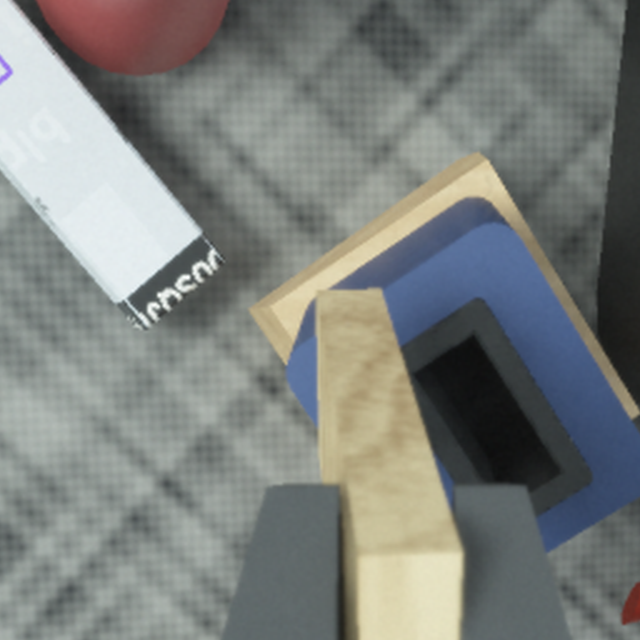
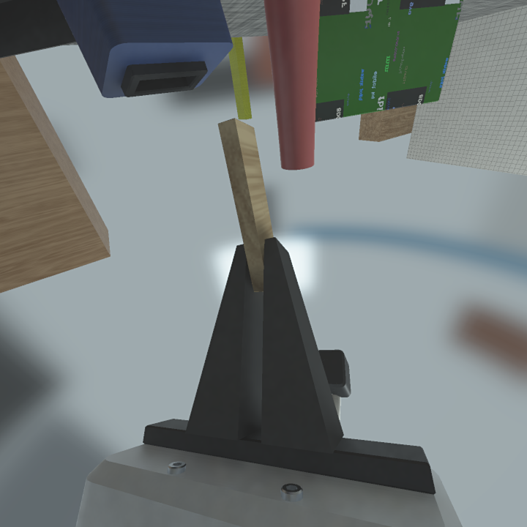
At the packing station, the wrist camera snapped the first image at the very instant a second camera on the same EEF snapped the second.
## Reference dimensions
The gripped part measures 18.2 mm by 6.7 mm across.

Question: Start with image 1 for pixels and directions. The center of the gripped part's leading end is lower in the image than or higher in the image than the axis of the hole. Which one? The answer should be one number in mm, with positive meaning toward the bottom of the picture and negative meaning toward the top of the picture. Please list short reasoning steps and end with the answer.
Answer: Tip at (349, 374), hole at (488, 424)
Gap along the axis ≈ 18.0 mm
Pushed straight in, it lands at (352, 345)
Its miss has a component of 79.9 px toward the top of the picture
Scale that way ≈ 8.43 px/mm
Offset = 79.9 / 8.43 = 9.5 mm
Answer: -9.5
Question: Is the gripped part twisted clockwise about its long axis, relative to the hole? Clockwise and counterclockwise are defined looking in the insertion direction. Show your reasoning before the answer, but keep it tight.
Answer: Across its tip, its midline runs from (317, 375) to (380, 374)
Matched to the hole, that would run from (323, 392) to (375, 357)
So it's rolled about 33° clockwise
Answer: Yes
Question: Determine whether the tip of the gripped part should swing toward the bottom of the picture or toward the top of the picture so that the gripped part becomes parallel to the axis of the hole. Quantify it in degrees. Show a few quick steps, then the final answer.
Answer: Tip at (349, 374)
50 mm back along its center line: (391, 586)
If it were straight, that would be at (332, 506)
The difference has a component of 82.9 px toward the bottom of the picture
At about 12.89 px/mm, that's 82.9 / 12.89 = 6.4 mm
Its rear end leans asin(6.4 / 50) = 7° that way, so its tip points toward the top of the picture
Answer: 7 deg down
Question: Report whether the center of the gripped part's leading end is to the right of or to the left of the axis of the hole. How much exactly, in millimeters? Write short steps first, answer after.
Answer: Tip at (349, 374), hole at (488, 424)
Gap along the axis ≈ 18.0 mm
Pushed straight in, it lands at (352, 345)
Its miss has a component of 136.1 px left
Scale that way ≈ 8.48 px/mm
Offset = 136.1 / 8.48 = 16.0 mm
Answer: 16.0 mm left
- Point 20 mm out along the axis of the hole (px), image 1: (500, 467)
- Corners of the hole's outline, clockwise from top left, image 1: (412, 374), (474, 334), (562, 474), (502, 511)
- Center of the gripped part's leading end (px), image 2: (237, 125)
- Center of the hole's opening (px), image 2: (167, 84)
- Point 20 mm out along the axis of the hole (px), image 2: (191, 146)
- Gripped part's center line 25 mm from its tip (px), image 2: (250, 193)
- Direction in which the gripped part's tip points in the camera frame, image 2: [-0.18, -0.94, -0.27]
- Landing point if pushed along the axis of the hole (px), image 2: (219, 69)
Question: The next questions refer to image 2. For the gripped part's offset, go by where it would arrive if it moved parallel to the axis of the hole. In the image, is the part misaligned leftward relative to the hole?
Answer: No
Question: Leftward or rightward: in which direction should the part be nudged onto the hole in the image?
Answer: Leftward
